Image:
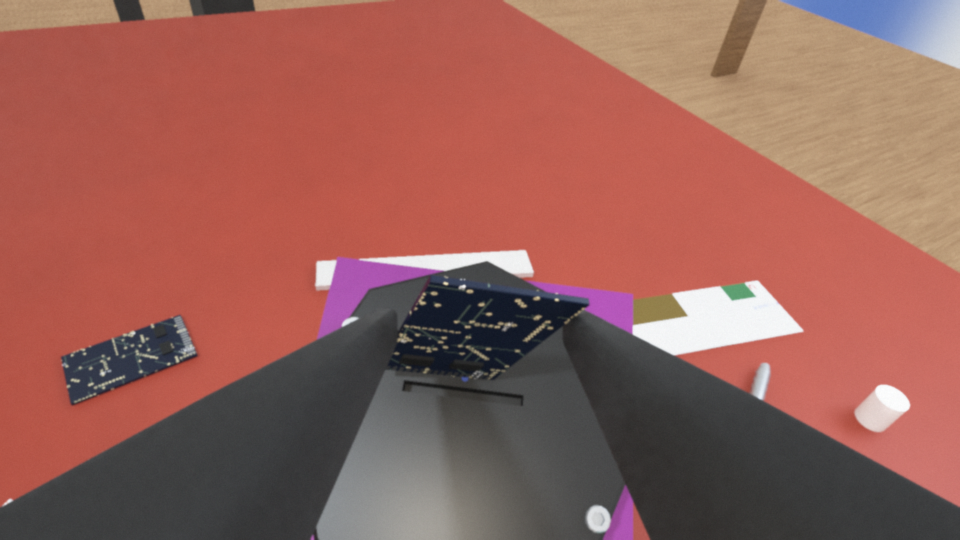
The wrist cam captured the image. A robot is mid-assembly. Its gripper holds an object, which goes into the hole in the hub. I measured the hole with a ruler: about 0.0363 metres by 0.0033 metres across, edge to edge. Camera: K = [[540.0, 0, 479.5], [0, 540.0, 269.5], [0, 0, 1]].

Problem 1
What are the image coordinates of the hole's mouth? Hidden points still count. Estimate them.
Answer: (463, 393)
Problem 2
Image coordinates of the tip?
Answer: (438, 372)
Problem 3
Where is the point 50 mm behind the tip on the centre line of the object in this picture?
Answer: (497, 307)
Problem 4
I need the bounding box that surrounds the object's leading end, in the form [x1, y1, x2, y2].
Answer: [379, 363, 493, 380]
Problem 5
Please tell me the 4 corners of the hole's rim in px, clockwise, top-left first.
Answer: (403, 380), (523, 395), (522, 406), (402, 390)
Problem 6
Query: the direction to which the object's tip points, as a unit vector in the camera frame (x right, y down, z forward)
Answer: [-0.32, 0.44, 0.84]
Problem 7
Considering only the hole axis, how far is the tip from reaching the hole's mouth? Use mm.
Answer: Hard to tell when looking along the axis: about 0 to 10 mm. A look from the side would settle it.
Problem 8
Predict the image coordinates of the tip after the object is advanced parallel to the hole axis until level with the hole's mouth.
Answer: (438, 376)
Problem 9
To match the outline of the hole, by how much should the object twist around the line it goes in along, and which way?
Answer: Clockwise, 6°.
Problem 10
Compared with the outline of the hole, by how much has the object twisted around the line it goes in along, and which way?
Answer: Anticlockwise, 6°.
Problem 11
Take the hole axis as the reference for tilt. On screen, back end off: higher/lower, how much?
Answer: Higher, 4°
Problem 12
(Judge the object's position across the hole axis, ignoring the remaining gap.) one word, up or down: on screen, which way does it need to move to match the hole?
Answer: down
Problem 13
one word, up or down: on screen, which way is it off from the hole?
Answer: up
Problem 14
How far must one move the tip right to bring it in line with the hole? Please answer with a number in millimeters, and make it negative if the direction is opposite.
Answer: 7.5
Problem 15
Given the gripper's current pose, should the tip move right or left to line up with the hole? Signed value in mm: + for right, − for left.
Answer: 7.5
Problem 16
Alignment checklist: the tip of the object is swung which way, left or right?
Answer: left
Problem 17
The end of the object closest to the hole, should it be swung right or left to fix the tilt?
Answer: It should be swung right.
